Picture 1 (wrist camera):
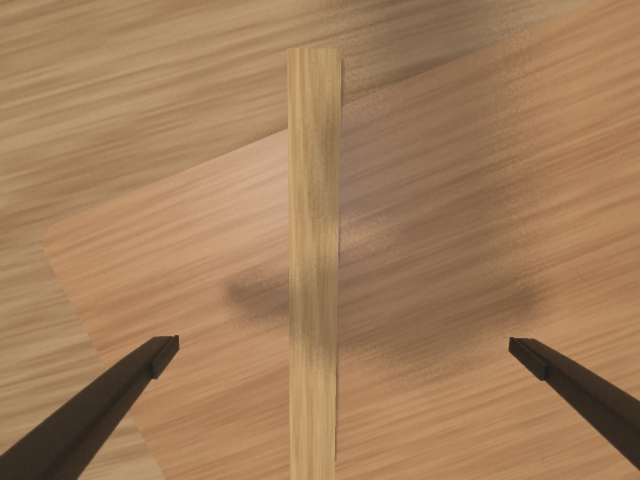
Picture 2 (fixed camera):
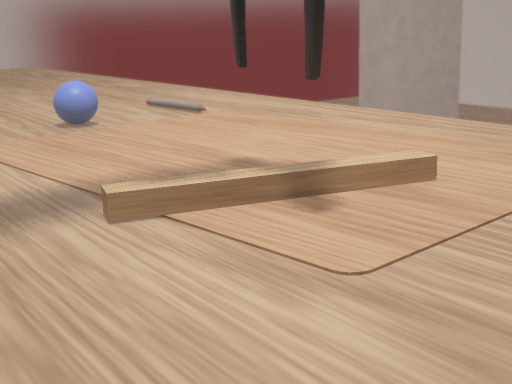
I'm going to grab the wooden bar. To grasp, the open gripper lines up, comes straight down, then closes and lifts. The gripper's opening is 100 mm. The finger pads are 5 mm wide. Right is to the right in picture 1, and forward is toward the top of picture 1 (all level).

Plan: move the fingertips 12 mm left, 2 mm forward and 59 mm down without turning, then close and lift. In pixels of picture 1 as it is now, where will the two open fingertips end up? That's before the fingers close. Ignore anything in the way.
[196, 281] and [418, 282]

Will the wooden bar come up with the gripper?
Yes.

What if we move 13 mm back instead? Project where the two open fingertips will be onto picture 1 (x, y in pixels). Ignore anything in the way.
[182, 383] and [504, 384]

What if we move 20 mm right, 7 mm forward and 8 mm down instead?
[248, 311] and [559, 313]

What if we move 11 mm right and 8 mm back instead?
[215, 365] and [540, 367]
